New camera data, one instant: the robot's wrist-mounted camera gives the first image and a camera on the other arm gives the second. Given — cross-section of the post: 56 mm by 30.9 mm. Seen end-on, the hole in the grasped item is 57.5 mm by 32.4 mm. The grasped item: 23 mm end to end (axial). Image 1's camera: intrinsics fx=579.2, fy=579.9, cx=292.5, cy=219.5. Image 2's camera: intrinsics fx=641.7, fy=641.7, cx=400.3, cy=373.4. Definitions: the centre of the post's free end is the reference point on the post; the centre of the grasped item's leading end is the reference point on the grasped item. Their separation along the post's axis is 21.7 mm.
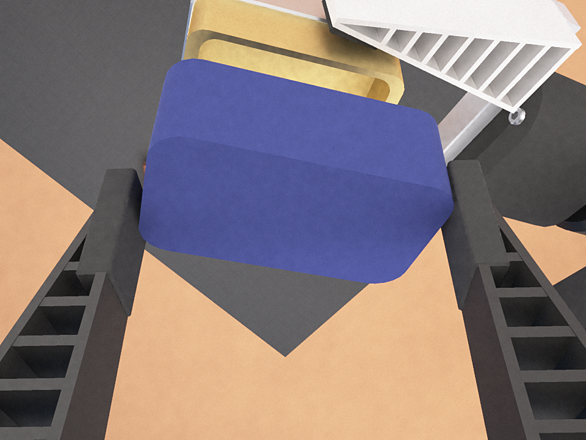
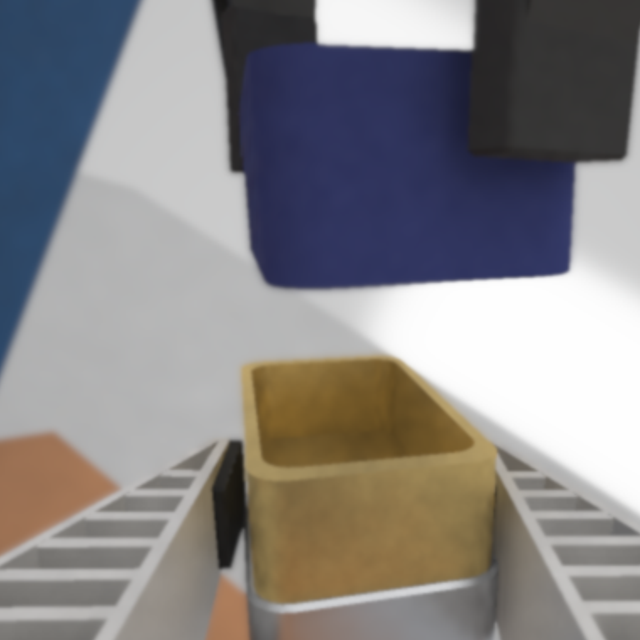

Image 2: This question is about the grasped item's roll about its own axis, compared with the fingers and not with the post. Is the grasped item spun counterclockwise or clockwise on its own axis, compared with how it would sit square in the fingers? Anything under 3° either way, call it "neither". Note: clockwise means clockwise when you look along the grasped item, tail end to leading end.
clockwise

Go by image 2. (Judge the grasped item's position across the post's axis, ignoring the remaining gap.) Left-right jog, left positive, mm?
5.3 mm

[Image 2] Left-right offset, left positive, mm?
-5.3 mm

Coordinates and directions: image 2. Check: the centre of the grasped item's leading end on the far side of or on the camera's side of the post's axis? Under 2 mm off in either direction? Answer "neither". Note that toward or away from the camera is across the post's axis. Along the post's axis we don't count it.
neither

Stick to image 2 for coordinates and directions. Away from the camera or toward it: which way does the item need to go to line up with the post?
toward
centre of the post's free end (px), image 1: (287, 102)
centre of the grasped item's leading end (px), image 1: (292, 144)
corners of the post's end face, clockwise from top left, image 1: (188, 25), (410, 79), (365, 163), (173, 123)
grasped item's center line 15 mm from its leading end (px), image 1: (292, 193)
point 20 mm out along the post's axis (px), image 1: (286, 155)
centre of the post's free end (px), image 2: (344, 399)
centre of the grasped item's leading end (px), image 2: (377, 258)
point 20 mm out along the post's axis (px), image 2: (342, 270)
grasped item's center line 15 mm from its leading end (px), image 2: (375, 152)
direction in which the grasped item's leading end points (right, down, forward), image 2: [0.02, 0.96, 0.27]
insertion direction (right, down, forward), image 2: [-0.01, 0.96, 0.26]
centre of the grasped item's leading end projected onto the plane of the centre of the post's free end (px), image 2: (378, 397)
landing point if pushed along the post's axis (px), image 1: (293, 86)
